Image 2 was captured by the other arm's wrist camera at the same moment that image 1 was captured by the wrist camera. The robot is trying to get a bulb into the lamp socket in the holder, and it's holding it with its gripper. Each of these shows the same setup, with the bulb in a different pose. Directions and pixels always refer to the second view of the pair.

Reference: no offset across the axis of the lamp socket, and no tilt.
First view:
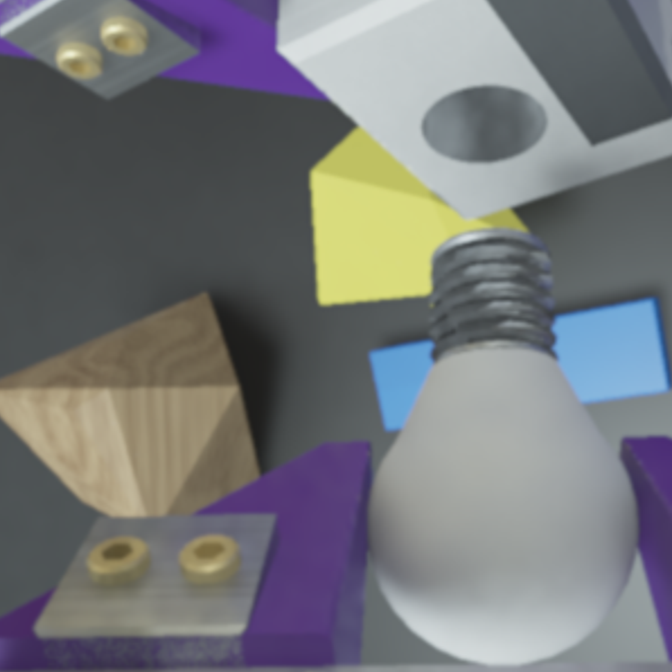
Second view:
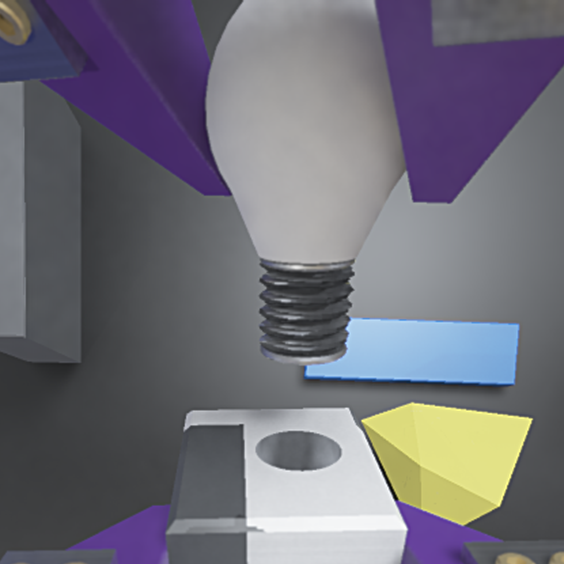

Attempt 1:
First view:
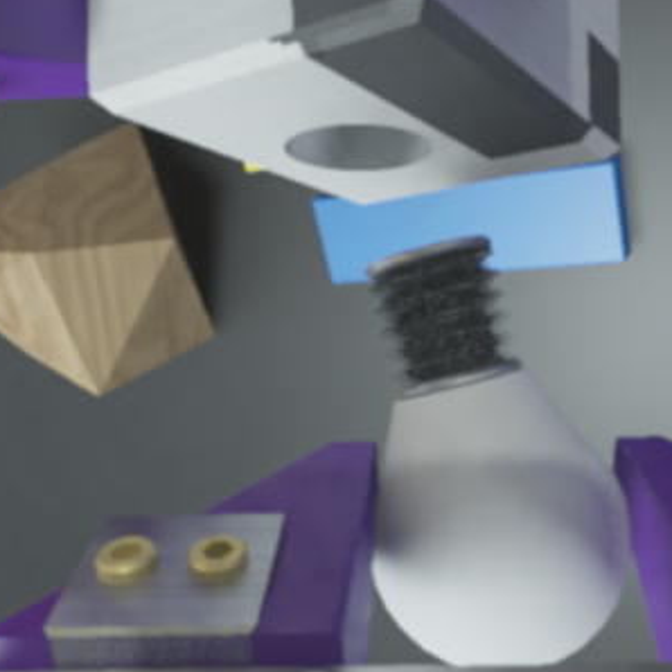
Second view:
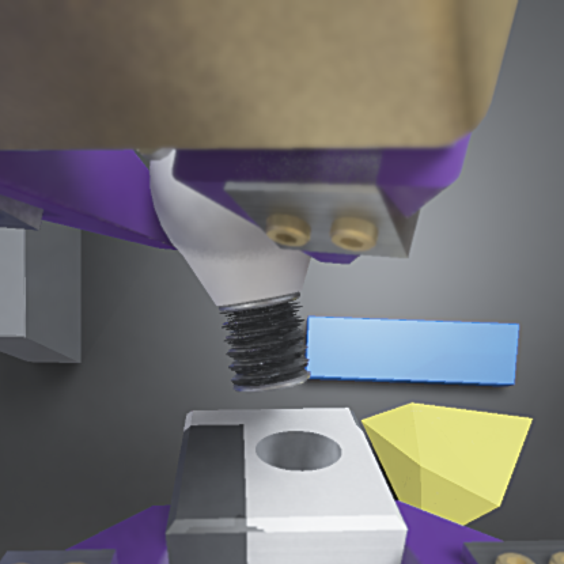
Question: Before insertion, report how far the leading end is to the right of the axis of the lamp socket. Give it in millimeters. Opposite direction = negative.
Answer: -6.0
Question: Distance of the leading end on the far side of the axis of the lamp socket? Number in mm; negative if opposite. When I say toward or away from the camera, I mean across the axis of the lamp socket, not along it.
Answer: 6.1
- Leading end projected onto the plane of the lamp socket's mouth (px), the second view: (271, 436)

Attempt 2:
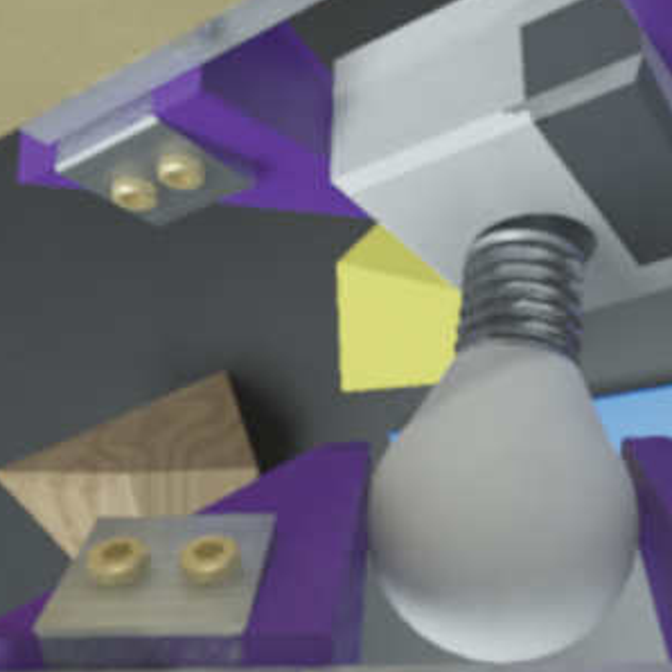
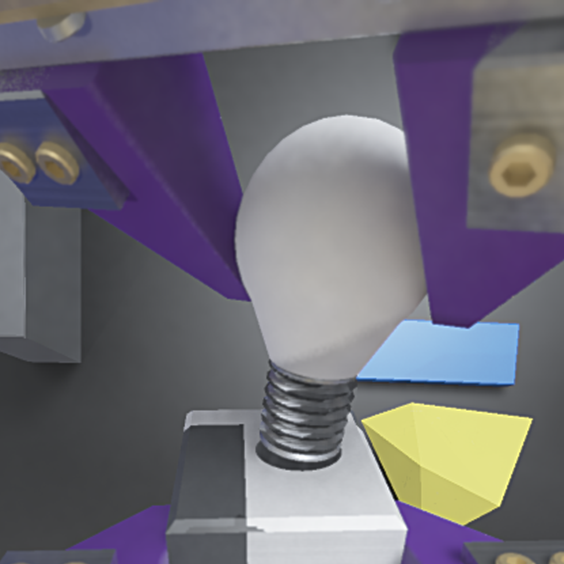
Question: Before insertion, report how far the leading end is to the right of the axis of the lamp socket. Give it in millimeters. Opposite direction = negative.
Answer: 0.1
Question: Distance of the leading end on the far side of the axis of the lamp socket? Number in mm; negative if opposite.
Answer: -4.2
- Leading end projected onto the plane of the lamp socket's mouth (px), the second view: (298, 459)

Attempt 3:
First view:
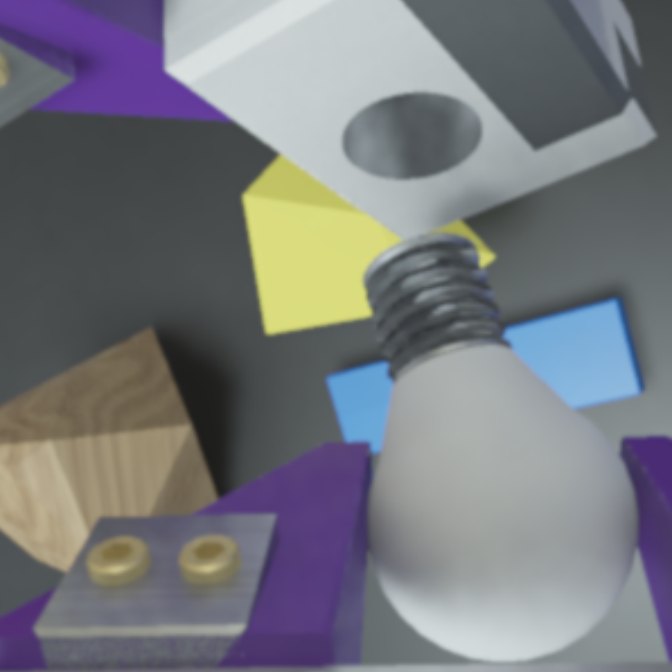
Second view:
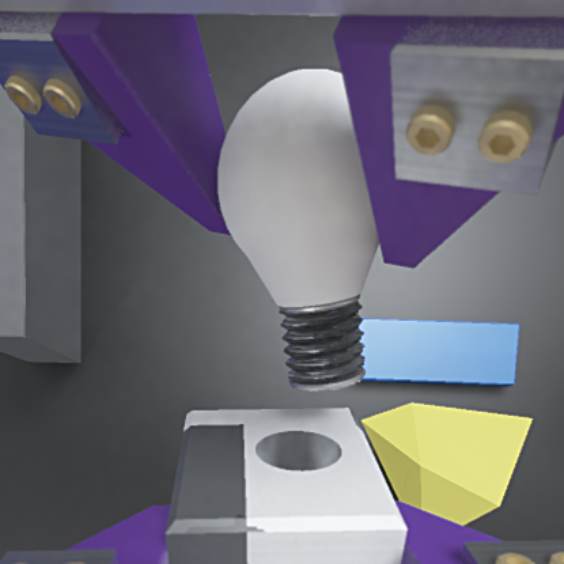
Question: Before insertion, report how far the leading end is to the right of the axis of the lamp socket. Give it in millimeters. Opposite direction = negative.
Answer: 5.1
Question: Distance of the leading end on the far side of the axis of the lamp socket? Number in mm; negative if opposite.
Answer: 11.0
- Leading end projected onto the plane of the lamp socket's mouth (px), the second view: (323, 428)
